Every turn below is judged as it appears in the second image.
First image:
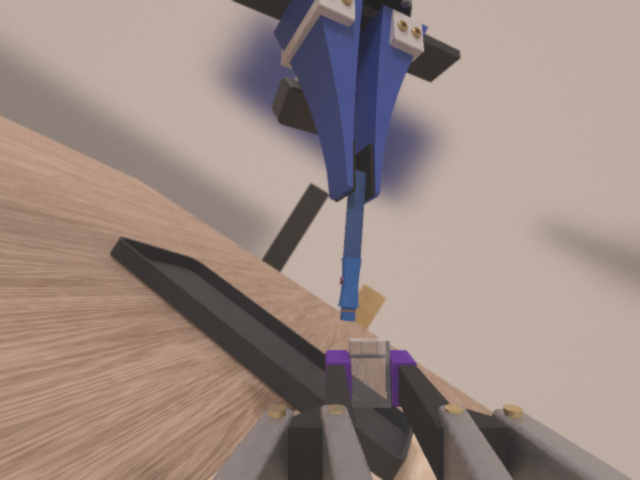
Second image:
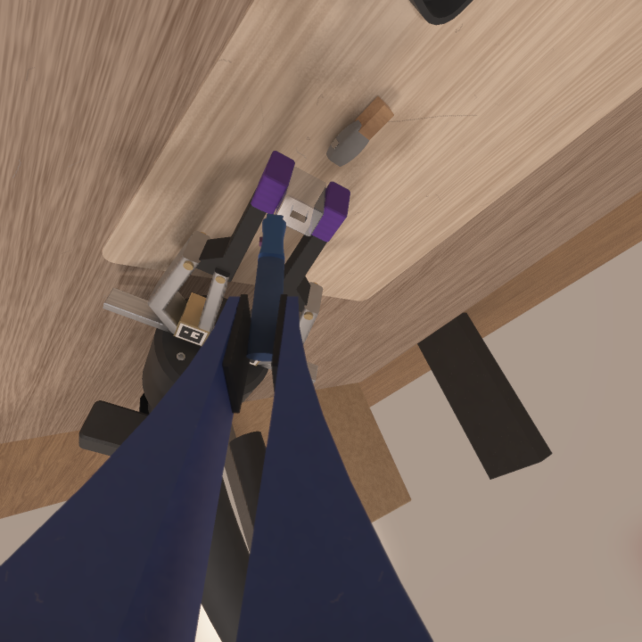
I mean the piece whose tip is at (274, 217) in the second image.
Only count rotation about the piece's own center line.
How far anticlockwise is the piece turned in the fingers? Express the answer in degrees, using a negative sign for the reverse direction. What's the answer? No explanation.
-9
